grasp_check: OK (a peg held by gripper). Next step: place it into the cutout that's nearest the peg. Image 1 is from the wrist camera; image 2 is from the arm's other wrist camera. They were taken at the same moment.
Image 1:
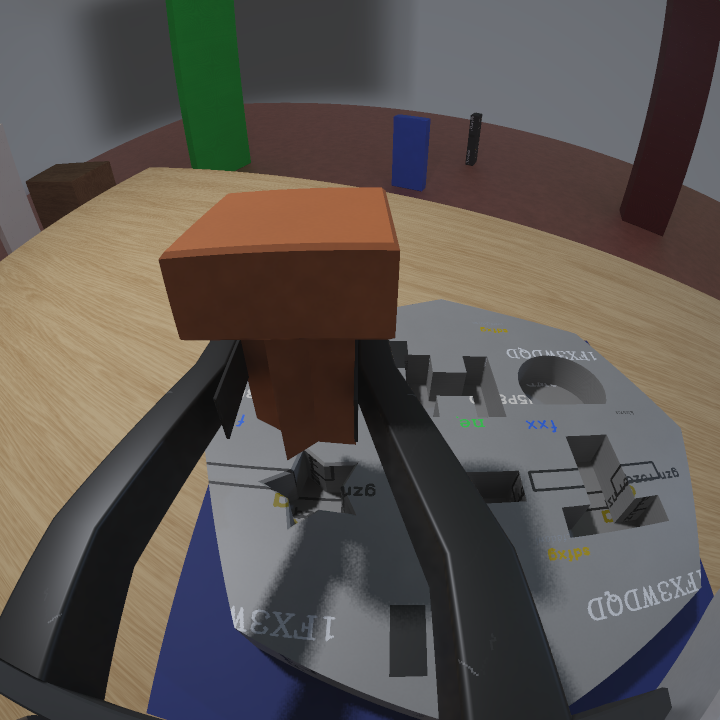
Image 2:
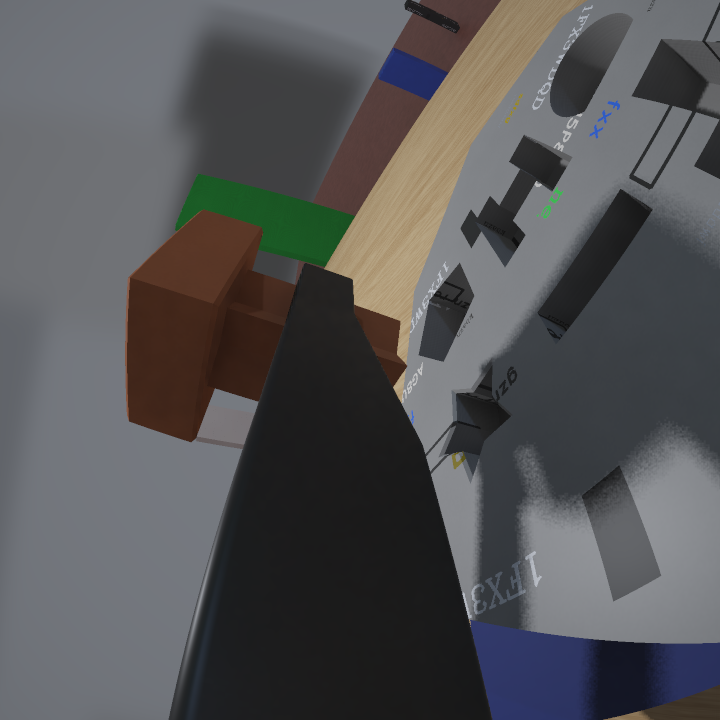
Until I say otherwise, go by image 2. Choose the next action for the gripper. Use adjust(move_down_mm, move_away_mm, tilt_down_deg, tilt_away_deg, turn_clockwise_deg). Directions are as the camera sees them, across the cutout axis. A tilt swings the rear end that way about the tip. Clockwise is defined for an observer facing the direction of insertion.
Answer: adjust(3.9, -2.0, 0, 0, 2)
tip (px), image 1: (310, 419)
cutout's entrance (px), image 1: (312, 485)
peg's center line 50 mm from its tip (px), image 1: (295, 266)
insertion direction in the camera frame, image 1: [0.00, 0.79, 0.61]
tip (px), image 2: (382, 379)
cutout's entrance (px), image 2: (471, 420)
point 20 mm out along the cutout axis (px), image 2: (412, 403)
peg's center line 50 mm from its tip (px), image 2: (205, 323)
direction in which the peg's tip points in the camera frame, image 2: [0.93, 0.29, 0.23]
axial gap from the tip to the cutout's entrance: 29.7 mm
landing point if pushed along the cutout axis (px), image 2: (471, 406)
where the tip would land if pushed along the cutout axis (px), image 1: (318, 476)
